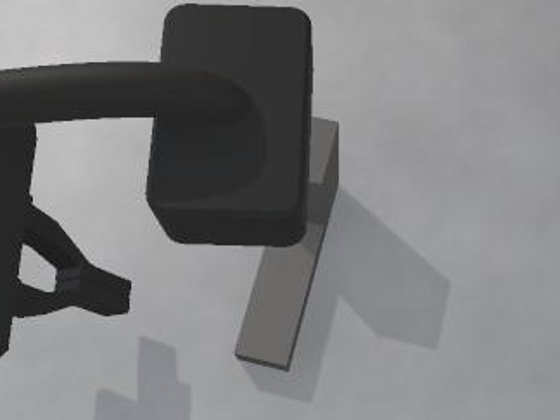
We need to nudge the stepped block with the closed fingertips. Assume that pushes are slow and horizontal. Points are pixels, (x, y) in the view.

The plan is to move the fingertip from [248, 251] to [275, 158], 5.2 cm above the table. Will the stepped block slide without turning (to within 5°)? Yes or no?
No
